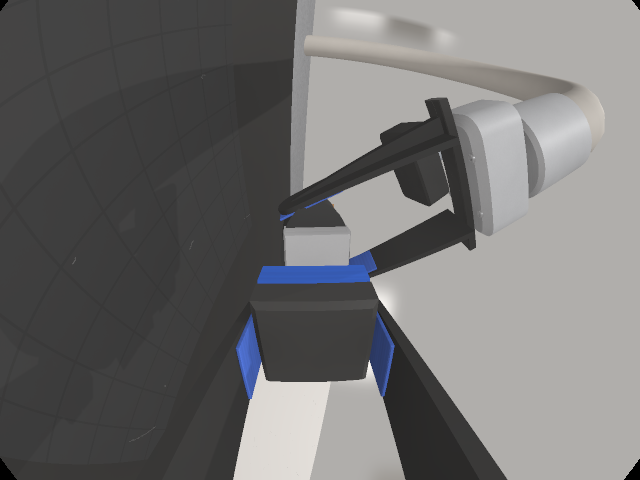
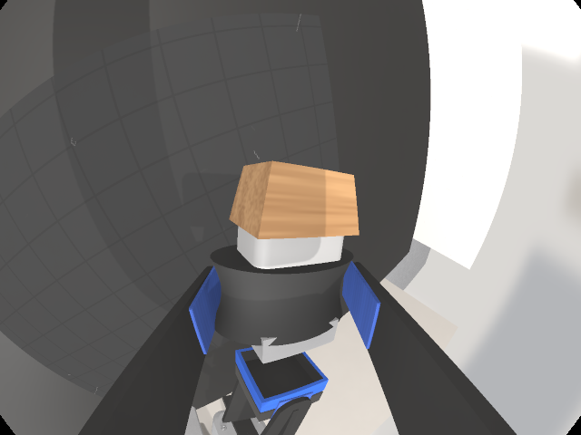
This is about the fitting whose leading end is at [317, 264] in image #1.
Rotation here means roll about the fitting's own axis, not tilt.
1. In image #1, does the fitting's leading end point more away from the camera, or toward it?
Toward
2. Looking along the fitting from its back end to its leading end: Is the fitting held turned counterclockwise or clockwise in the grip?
Counterclockwise
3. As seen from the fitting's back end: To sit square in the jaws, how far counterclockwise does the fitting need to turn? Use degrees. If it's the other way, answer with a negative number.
-27
